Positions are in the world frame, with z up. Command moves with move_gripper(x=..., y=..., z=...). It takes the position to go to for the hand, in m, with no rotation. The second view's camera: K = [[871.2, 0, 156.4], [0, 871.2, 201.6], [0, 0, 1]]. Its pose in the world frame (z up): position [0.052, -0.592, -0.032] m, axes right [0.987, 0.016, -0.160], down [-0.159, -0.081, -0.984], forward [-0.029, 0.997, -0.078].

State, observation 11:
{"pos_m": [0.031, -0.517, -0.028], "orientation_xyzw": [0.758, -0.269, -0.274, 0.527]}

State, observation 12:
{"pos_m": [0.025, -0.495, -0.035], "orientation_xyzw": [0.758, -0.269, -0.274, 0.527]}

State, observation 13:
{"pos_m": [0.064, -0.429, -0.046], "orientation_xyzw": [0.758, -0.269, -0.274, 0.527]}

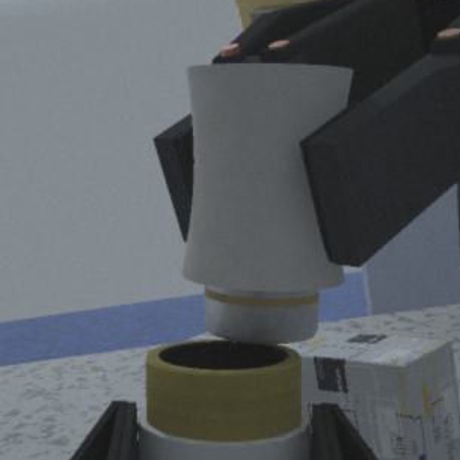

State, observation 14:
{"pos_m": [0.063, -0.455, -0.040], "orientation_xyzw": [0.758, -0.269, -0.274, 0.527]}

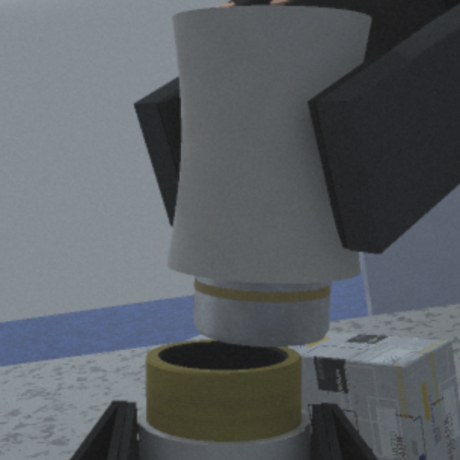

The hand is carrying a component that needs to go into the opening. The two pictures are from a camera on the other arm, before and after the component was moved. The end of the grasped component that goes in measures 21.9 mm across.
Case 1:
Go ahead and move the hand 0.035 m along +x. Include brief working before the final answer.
Now at [0.063, -0.455, -0.040]
Move by [0.035, 0.000, 0.000]
x: 0.063 + 0.035 = 0.098
y: -0.455 + 0.000 = -0.455
z: -0.040 + 0.000 = -0.040
So: move_gripper(x=0.098, y=-0.455, z=-0.040)
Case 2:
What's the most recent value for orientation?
[0.758, -0.269, -0.274, 0.527]
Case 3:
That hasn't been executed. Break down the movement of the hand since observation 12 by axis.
[0.038, 0.040, -0.005]
